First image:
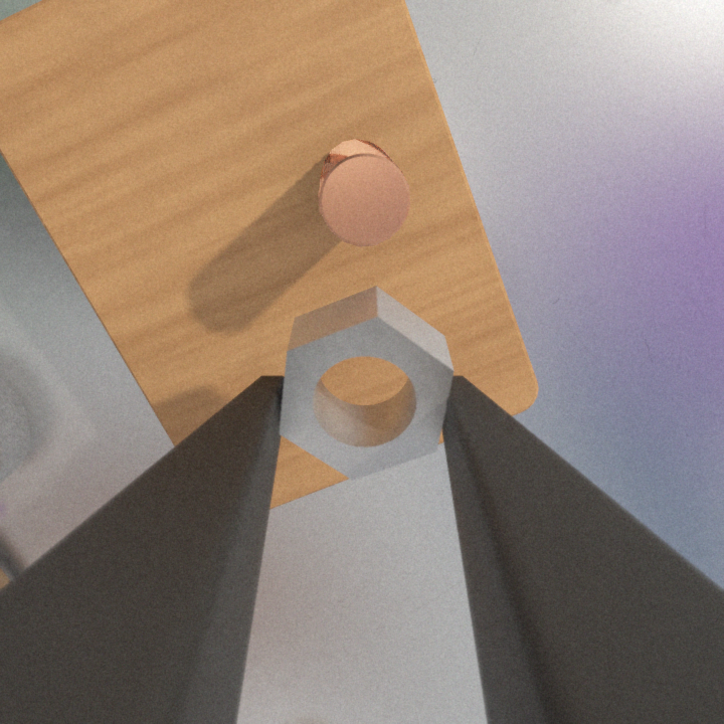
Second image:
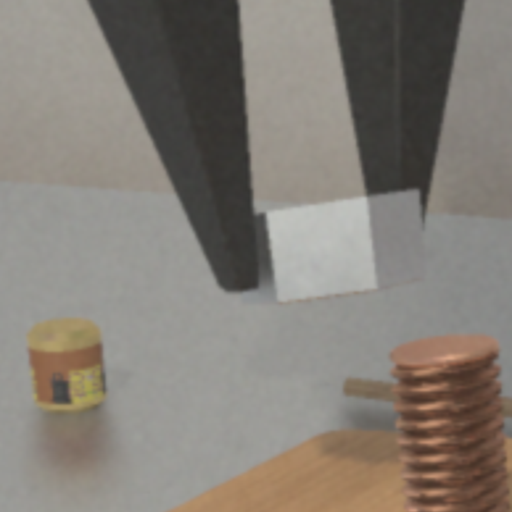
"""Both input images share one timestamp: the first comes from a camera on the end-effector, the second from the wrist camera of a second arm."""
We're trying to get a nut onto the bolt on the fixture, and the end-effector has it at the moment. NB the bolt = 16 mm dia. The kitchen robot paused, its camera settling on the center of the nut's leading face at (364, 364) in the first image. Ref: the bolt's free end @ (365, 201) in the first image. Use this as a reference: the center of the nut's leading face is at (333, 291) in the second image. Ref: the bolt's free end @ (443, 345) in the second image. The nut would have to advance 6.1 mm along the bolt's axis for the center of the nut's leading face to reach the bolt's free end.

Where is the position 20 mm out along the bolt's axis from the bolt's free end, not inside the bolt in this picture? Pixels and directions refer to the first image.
(371, 222)
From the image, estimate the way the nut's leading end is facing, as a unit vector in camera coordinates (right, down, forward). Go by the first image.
[0.00, -0.44, 0.90]
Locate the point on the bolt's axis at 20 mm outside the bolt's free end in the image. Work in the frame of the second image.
(431, 201)
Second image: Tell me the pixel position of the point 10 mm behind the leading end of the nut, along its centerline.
(325, 227)
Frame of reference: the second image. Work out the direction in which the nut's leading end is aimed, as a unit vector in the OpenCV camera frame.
[0.15, 0.96, 0.26]
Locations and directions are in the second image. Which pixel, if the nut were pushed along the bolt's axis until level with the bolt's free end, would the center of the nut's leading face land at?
(337, 329)
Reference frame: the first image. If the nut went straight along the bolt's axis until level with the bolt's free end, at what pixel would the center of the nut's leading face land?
(362, 352)
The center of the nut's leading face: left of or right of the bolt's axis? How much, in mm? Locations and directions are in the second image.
left, 15 mm
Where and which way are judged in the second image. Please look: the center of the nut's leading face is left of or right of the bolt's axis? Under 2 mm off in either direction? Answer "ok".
left
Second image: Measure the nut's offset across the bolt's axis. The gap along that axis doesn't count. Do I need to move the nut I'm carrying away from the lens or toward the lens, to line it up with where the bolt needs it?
I need to move it toward the lens.
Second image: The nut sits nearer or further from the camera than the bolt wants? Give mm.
Further, 22 mm.
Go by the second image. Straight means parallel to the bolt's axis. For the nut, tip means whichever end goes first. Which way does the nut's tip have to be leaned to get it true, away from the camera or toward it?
Away
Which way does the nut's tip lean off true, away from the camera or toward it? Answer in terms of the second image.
Toward
